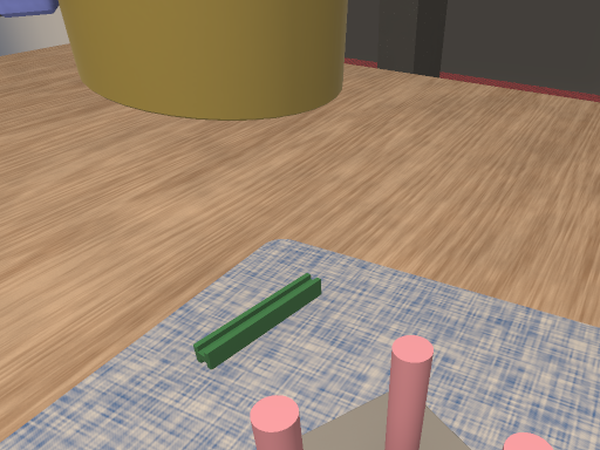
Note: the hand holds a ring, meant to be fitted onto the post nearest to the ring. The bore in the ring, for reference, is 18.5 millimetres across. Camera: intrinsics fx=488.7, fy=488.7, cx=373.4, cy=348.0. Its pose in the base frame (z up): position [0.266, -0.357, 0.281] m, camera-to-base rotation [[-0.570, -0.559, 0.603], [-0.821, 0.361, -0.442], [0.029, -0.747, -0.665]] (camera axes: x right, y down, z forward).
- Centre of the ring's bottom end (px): (218, 73)
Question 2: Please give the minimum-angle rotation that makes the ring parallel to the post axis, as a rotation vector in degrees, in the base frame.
[-2, 5, 0]
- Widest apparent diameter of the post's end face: 49 px
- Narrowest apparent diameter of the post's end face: 36 px
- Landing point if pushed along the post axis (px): (272, 403)
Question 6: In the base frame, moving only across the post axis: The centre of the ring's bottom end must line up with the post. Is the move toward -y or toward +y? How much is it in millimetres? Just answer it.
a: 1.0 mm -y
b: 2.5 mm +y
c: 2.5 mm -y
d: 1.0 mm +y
d
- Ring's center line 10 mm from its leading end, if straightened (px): (207, 6)
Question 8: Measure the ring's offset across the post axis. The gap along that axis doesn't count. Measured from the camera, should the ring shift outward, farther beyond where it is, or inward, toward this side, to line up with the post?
Inward
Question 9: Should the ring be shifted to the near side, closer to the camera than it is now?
Yes
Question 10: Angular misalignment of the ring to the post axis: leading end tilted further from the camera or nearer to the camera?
Further
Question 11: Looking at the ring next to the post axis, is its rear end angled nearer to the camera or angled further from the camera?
Nearer
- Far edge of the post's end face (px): (271, 395)
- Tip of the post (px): (274, 413)
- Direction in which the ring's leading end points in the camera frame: [-0.11, 0.71, 0.70]
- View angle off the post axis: 42°
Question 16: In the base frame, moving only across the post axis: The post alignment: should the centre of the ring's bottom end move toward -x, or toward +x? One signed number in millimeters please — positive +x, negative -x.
-3.7
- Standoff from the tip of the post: 88.4 mm
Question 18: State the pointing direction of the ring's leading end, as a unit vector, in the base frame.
[0.08, 0.04, -1.00]
